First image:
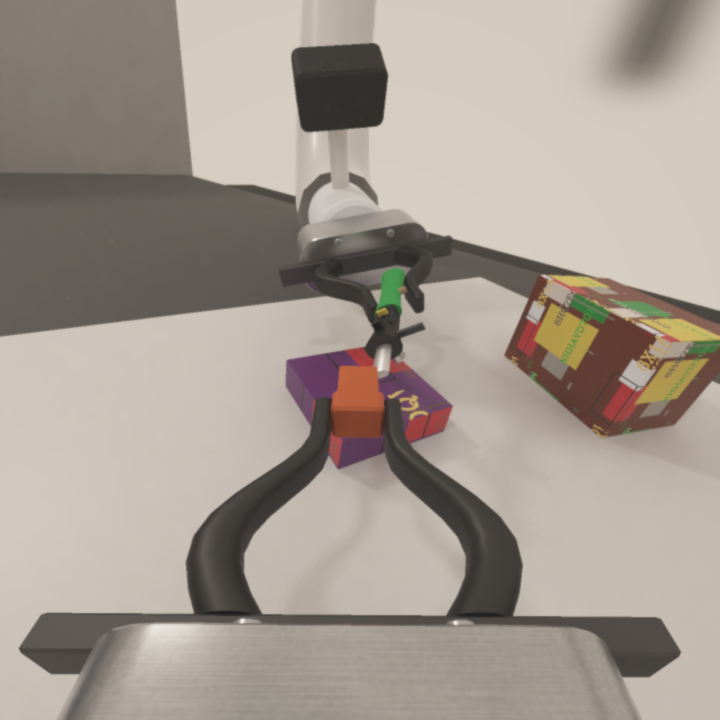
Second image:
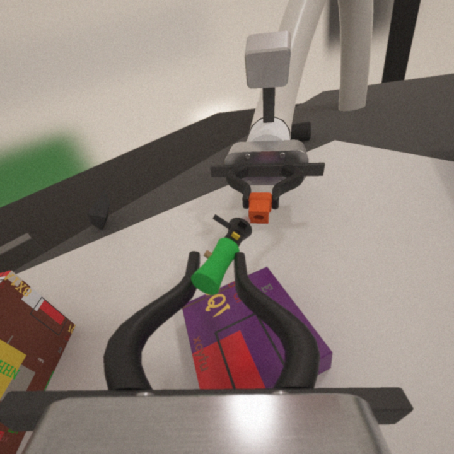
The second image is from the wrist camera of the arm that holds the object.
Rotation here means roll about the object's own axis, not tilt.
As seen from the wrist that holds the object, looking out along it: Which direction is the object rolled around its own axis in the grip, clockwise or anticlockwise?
clockwise
